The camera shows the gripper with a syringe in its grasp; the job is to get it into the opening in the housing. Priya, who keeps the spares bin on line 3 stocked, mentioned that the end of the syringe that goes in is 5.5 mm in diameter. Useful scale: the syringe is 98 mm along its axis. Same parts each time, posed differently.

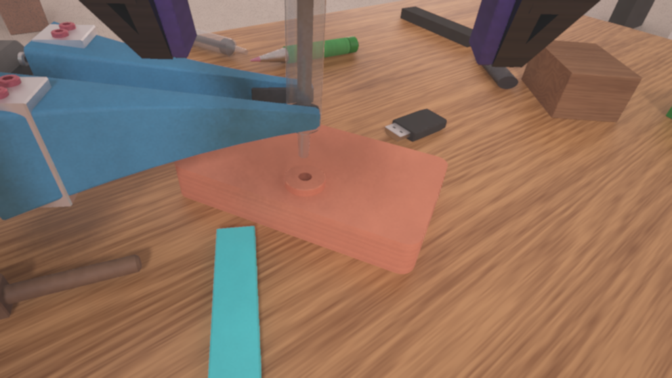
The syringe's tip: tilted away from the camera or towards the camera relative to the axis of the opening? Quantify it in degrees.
0°

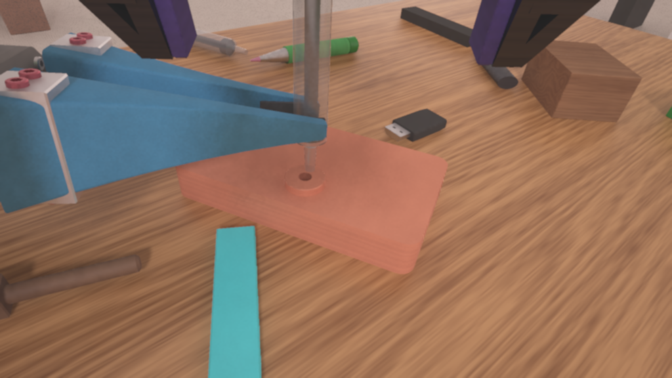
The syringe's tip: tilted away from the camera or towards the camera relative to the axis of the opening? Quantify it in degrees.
towards, 6°

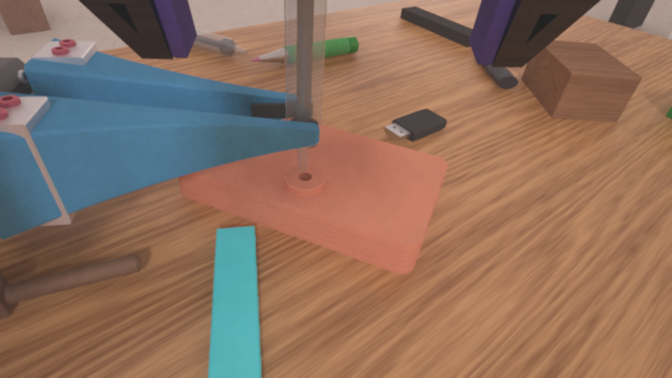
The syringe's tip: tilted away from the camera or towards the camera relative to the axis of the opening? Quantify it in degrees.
away, 1°

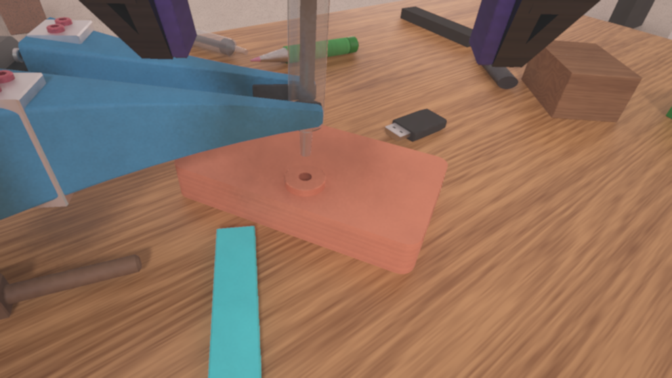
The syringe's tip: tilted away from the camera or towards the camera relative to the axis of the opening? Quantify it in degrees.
0°

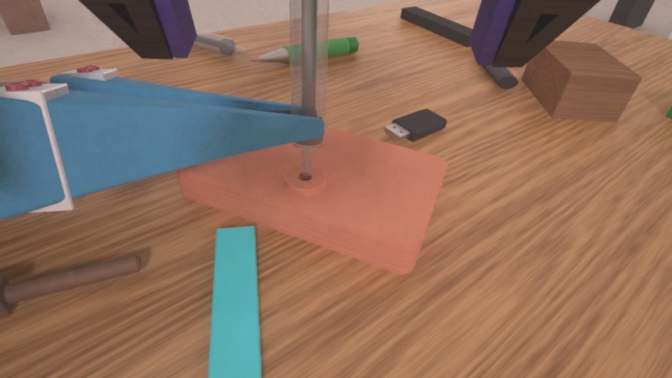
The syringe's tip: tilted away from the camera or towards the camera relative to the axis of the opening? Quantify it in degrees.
towards, 8°

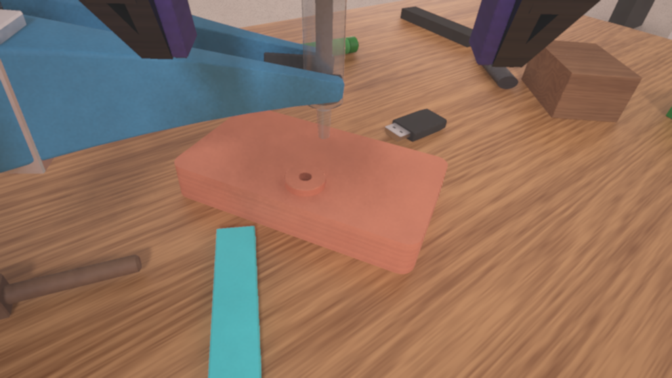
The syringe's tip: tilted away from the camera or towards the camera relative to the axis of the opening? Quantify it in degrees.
0°

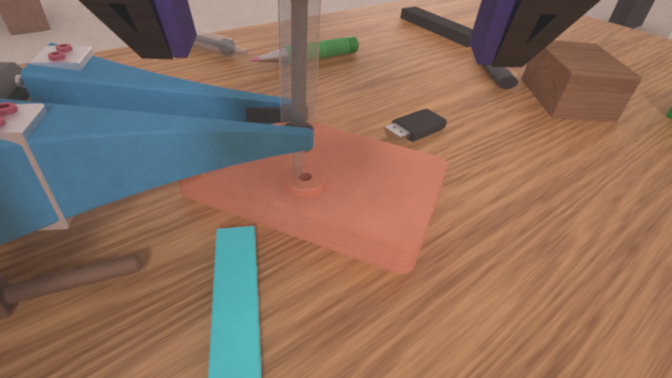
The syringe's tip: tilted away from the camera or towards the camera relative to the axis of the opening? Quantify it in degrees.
away, 1°

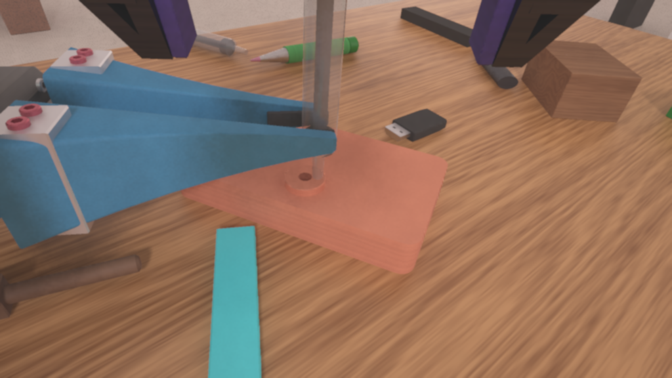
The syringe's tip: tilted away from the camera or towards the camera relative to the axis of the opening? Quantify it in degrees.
0°
